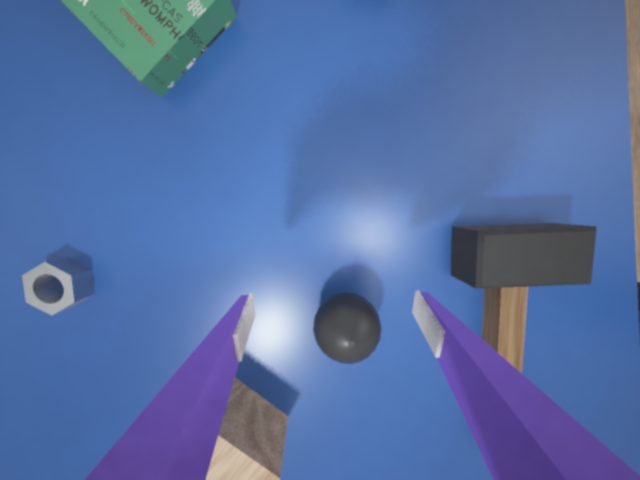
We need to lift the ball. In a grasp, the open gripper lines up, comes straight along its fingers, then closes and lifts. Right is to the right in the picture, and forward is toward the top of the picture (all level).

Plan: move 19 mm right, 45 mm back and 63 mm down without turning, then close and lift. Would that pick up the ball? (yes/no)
yes
